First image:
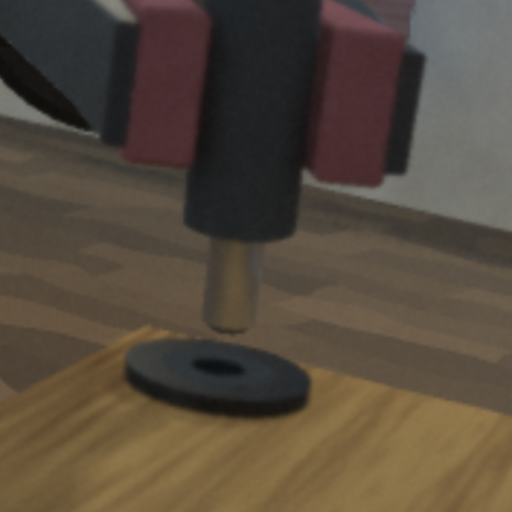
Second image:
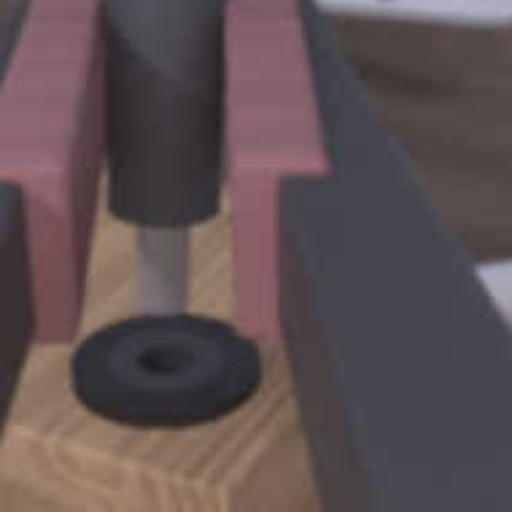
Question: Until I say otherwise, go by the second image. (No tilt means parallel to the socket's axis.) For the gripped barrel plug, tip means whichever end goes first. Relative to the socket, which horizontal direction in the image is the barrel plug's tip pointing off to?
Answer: Left
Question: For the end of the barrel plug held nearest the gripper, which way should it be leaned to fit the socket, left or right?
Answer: left
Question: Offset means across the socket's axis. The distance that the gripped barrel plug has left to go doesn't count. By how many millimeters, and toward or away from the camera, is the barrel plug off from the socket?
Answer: 1.6 mm away from the camera.
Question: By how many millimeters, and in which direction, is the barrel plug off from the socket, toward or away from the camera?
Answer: 1.6 mm away from the camera
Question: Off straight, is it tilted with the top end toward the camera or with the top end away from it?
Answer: Top away
